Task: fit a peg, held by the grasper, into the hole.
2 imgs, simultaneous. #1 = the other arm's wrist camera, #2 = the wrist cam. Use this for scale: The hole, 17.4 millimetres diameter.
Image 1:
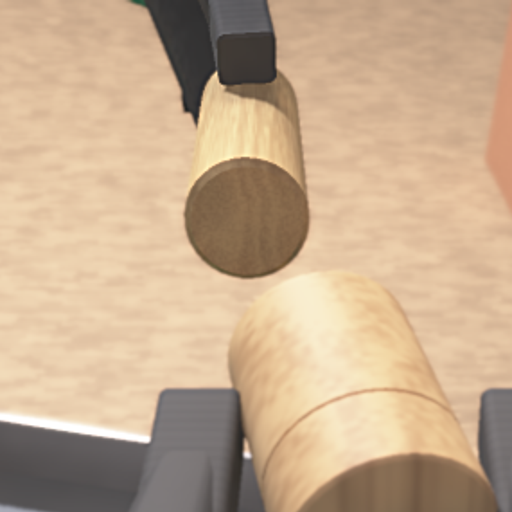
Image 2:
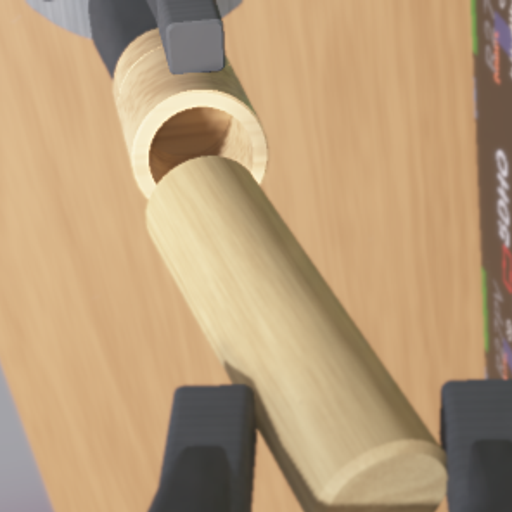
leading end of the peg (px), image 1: [247, 222]
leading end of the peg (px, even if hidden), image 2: [201, 205]
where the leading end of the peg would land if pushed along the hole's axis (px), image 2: [177, 136]
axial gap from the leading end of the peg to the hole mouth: 27.1 mm

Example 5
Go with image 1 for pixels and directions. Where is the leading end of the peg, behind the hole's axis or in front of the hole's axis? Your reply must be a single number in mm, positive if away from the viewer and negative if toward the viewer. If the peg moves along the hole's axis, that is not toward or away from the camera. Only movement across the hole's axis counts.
-4.6

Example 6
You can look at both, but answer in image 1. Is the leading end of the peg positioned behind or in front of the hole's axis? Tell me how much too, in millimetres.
in front, 4.6 mm

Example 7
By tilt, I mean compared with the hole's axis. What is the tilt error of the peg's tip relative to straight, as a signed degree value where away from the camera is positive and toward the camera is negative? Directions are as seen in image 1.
-12°
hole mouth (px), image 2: [201, 158]
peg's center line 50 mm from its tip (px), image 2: [339, 428]
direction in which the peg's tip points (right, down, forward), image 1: [0.07, 0.48, -0.87]
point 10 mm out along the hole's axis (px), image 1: [303, 307]
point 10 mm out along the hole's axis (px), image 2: [210, 182]
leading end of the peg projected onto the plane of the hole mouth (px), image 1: [285, 330]
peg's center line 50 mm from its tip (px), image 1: [249, 126]
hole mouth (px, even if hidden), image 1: [319, 351]

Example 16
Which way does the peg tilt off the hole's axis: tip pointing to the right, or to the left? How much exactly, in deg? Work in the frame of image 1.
left, 6°
